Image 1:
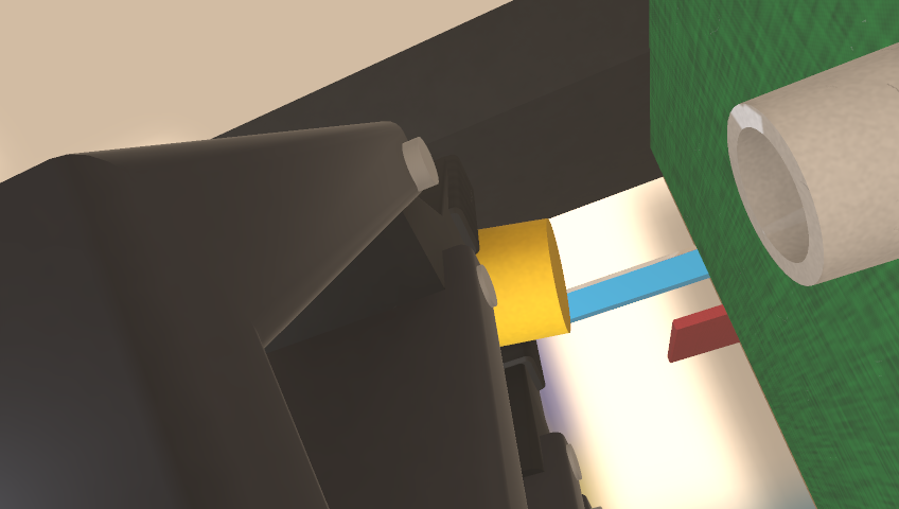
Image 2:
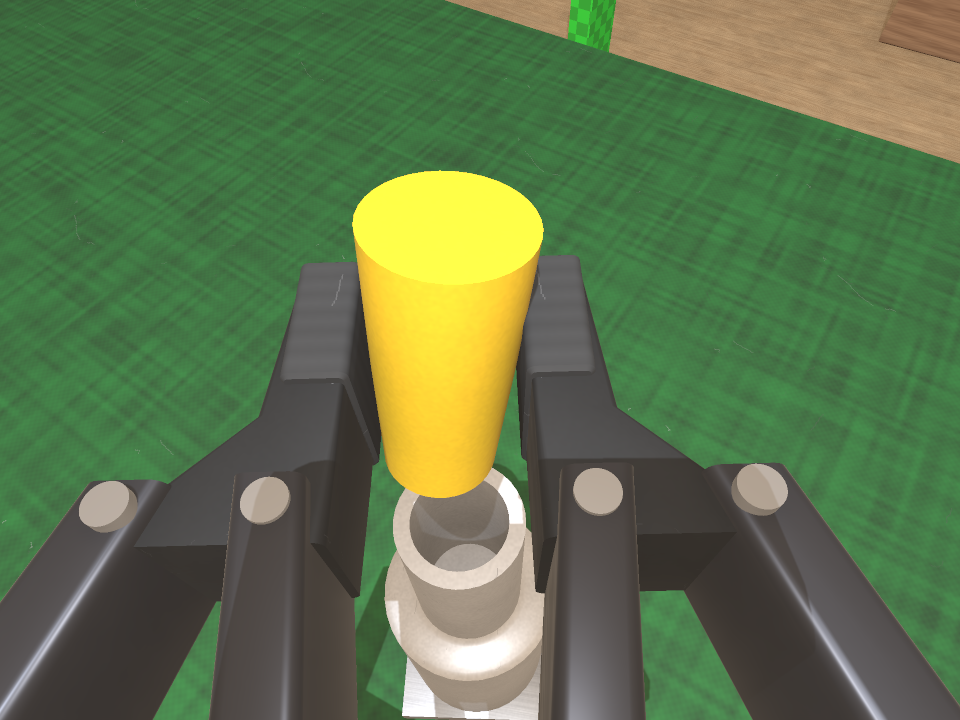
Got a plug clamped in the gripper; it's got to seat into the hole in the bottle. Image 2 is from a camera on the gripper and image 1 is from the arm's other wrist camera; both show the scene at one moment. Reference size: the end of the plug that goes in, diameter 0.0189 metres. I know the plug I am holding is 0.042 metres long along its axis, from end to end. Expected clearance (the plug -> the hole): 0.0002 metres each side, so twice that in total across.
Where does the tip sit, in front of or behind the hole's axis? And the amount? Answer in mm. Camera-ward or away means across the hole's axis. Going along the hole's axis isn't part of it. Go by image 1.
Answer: 1.1 mm behind
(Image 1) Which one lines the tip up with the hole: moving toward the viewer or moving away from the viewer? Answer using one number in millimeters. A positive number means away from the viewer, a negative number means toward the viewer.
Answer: -1.1
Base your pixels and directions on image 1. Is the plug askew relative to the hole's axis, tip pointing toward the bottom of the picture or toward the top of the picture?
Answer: down
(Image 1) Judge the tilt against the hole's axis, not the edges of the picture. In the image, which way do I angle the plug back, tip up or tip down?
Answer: Tip up
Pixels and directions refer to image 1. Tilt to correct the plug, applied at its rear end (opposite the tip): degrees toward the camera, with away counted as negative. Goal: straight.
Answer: 3°
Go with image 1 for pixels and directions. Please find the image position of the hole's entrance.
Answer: [769, 195]
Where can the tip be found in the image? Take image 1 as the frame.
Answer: [558, 275]
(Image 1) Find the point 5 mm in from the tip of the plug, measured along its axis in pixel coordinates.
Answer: [525, 281]
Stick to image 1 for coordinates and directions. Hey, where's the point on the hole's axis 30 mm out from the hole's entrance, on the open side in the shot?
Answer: [556, 270]
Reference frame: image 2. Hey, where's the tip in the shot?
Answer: [440, 449]
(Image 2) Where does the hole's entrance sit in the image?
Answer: [459, 521]
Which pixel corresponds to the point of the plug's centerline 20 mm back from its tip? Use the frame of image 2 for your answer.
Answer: [443, 362]
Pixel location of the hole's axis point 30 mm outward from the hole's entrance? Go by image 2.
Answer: [448, 451]
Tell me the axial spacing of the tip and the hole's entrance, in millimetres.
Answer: 29.9
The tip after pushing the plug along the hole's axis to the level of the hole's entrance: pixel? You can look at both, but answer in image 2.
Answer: [452, 519]
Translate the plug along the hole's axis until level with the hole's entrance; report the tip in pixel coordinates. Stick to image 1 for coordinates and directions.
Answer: [769, 201]
